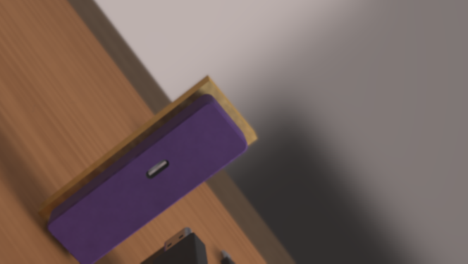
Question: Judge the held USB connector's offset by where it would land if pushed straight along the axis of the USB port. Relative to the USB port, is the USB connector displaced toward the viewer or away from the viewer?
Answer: Away from the viewer
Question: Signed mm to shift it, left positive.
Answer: 4.8 mm
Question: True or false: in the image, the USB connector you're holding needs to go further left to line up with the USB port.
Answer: True
